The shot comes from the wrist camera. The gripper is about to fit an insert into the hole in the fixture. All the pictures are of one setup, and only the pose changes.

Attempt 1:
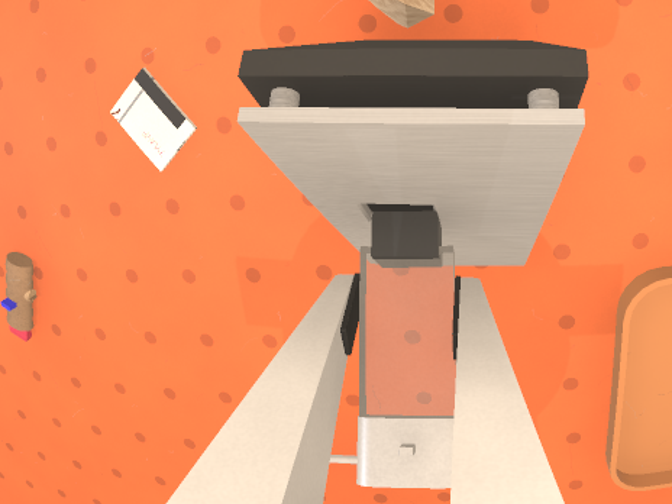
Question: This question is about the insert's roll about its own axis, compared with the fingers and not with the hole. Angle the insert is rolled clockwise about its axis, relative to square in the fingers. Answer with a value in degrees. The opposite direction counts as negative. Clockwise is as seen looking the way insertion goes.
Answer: 0
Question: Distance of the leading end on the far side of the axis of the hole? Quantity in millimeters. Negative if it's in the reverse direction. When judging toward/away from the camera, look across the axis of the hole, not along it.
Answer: +2
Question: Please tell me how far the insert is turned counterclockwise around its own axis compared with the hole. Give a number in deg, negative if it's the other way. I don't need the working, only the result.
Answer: 0
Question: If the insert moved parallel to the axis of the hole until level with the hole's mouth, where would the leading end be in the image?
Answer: (408,217)

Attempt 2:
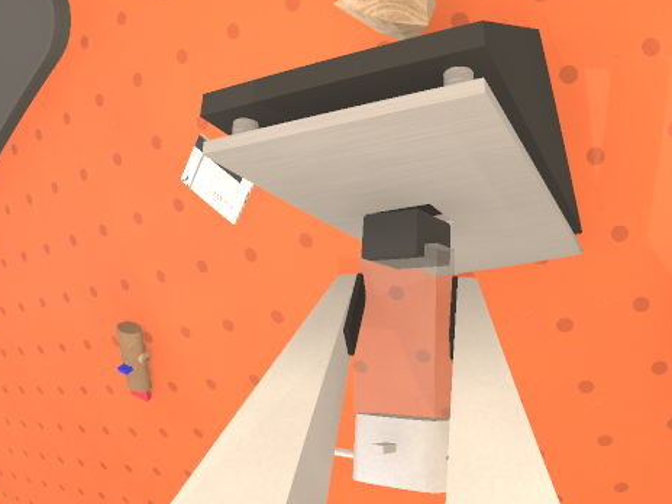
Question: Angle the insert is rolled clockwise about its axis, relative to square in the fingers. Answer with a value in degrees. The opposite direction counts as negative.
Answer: -27
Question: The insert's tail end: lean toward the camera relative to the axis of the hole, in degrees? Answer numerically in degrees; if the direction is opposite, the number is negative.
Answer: -2
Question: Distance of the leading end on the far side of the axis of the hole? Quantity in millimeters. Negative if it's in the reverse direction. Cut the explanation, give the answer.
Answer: -3
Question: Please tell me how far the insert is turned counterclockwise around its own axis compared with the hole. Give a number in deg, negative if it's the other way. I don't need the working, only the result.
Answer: +10
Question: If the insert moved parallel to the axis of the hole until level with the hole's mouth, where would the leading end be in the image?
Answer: (407,215)
